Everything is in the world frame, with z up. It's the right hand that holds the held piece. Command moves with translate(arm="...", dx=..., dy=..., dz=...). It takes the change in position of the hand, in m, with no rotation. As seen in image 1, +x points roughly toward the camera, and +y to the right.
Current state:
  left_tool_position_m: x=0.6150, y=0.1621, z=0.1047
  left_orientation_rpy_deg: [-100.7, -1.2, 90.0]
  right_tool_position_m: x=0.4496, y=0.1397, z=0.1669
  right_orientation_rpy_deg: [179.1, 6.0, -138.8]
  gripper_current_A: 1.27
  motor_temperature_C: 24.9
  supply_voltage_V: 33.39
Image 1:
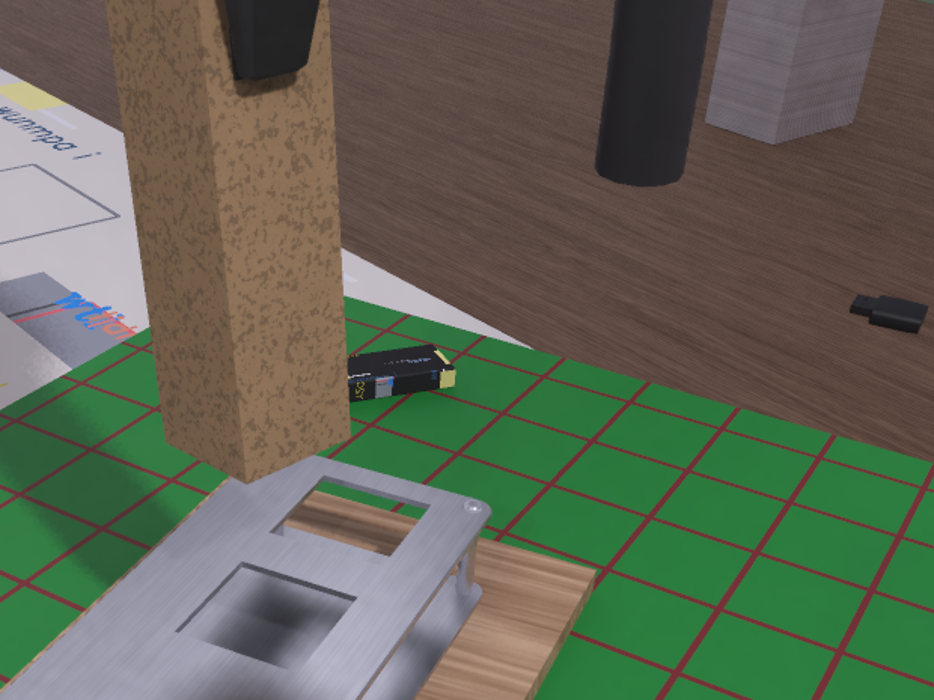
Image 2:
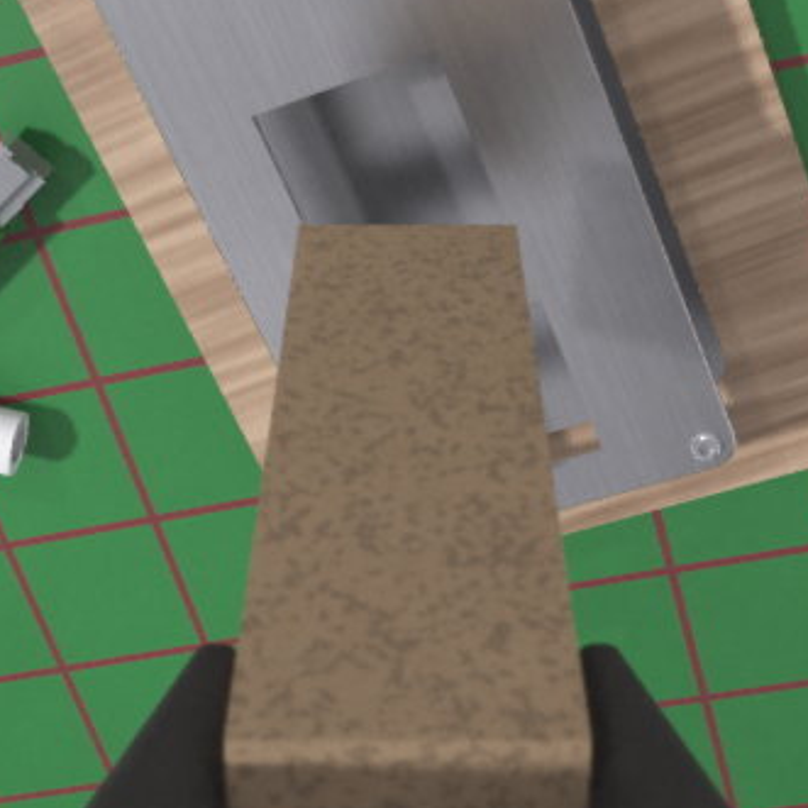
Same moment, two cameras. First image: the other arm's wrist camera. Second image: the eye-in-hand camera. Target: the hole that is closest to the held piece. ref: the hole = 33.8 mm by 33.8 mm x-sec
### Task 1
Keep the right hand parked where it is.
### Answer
translate(arm="right", dx=0.0000, dy=0.0000, dz=0.0000)

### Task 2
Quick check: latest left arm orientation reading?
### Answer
[-100.7, -1.2, 90.0]
